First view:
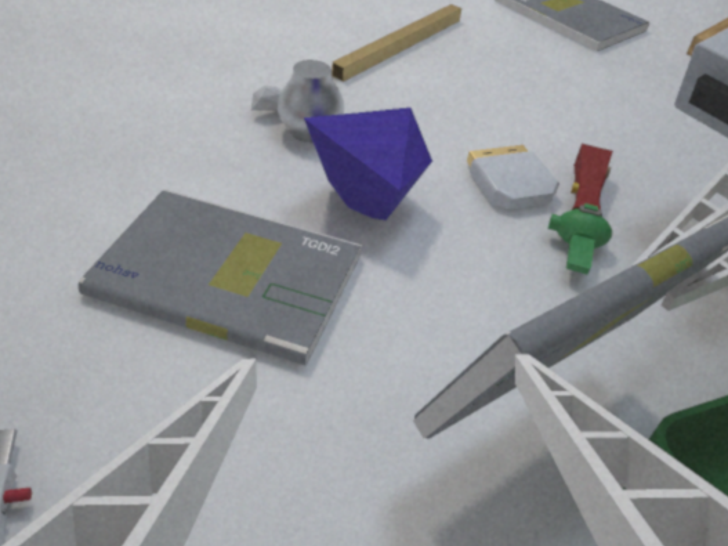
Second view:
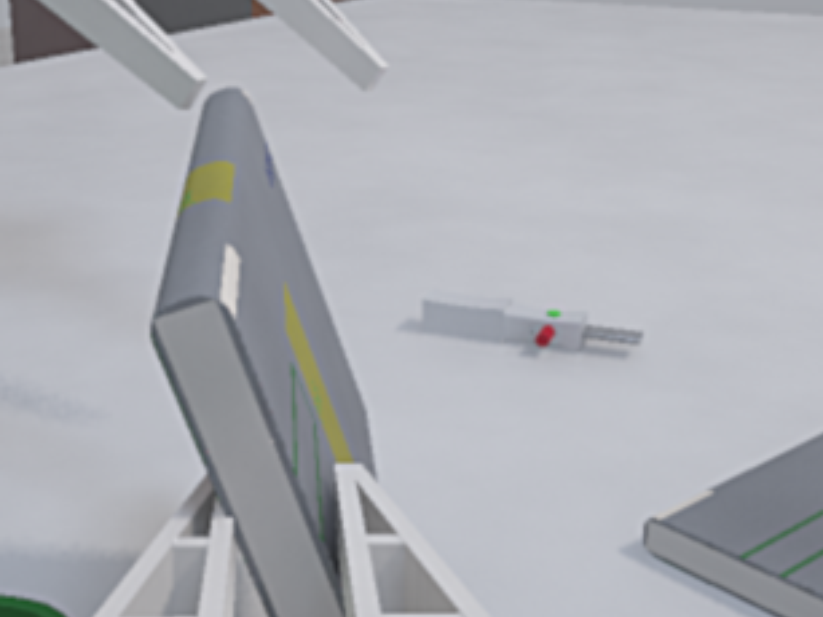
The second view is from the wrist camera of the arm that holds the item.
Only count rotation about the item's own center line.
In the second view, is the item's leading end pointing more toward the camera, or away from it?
Away
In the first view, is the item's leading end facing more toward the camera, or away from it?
Toward
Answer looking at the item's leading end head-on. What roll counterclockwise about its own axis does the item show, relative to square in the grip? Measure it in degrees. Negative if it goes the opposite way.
-19
